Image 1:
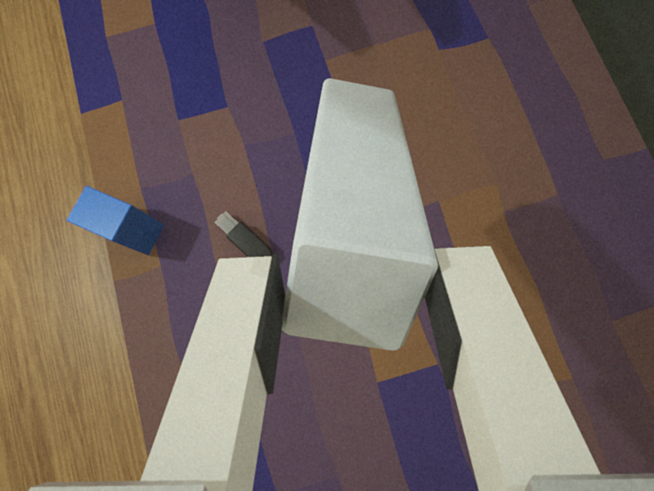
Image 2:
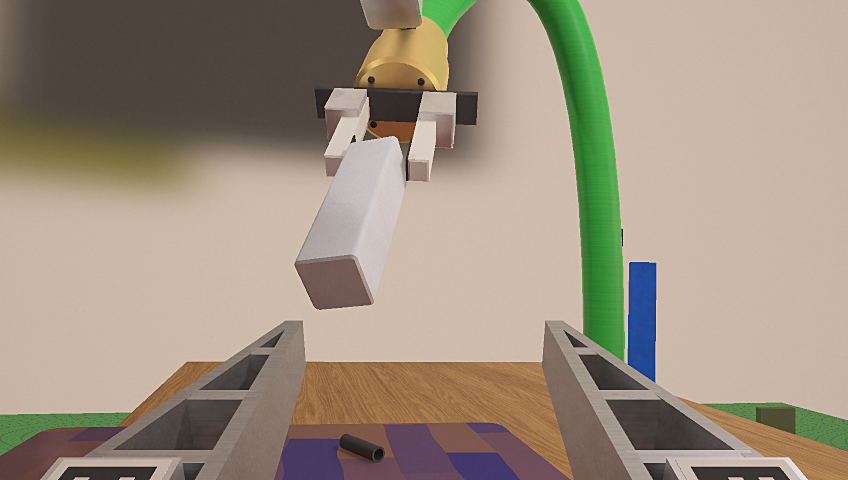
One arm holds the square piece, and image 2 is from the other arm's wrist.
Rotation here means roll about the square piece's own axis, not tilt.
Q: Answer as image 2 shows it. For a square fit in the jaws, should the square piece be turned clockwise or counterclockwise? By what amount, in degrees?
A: 14 degrees clockwise
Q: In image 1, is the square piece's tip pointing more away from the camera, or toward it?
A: away
